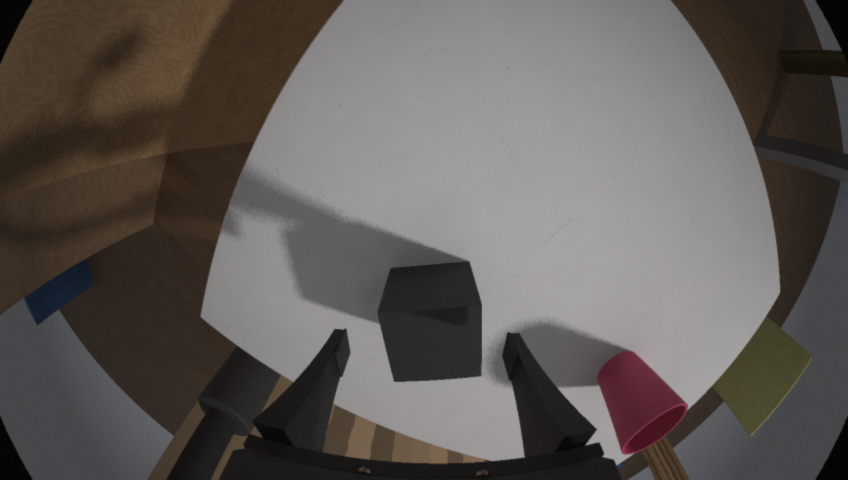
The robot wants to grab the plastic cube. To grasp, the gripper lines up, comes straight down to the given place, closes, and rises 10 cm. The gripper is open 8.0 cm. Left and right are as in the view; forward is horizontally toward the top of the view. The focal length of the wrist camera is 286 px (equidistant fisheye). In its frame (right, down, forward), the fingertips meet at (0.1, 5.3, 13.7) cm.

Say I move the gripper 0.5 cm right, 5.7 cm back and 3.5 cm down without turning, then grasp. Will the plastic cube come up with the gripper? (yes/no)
no

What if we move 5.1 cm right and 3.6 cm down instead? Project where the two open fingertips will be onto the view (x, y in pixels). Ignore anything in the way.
(445, 305) and (565, 303)

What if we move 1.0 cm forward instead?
(346, 325) and (507, 328)

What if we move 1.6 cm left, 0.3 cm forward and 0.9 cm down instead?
(324, 323) and (472, 329)

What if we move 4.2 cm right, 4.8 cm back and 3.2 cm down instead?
(430, 365) and (540, 361)

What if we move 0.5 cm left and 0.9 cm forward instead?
(336, 326) and (497, 331)

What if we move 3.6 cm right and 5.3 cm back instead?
(420, 406) and (544, 399)

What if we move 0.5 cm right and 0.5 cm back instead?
(358, 348) and (511, 350)

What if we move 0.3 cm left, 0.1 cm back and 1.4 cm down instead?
(349, 324) and (493, 328)
